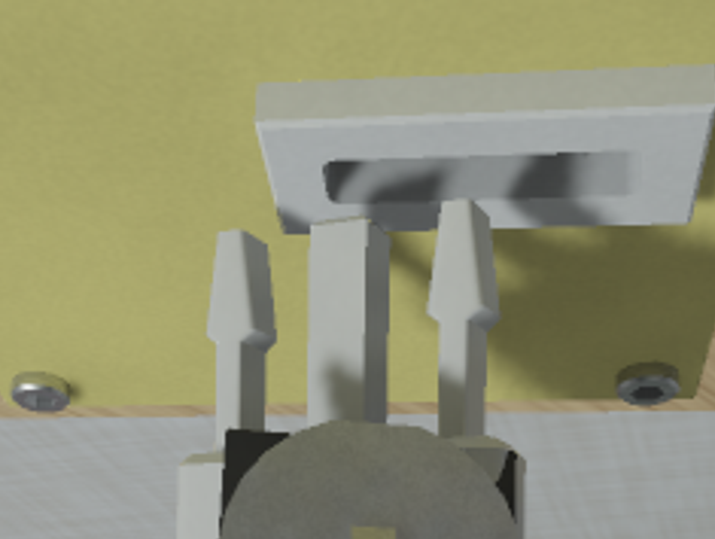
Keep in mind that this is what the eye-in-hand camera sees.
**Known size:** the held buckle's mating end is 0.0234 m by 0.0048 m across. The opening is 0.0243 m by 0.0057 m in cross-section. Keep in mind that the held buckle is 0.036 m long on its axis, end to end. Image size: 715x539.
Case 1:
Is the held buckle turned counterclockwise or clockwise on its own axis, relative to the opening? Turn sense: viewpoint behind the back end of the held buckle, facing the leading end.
Counterclockwise

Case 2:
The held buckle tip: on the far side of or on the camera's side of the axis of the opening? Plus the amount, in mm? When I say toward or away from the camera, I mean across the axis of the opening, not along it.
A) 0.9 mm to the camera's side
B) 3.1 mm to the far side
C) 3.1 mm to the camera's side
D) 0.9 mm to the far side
D

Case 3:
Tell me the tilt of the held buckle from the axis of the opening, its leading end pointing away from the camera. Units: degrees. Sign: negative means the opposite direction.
-15

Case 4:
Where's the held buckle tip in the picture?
(350, 225)

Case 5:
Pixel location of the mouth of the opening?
(481, 178)

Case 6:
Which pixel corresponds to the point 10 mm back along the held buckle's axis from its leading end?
(348, 355)

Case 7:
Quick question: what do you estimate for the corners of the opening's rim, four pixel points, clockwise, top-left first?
(320, 161), (647, 149), (640, 195), (328, 204)

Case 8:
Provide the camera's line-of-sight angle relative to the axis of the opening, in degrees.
56°

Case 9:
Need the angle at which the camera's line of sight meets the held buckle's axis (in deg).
73°

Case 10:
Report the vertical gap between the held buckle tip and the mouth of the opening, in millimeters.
3.6 mm

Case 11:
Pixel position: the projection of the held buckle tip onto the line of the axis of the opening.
(481, 220)

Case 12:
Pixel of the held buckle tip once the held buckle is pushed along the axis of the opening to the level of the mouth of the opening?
(352, 183)
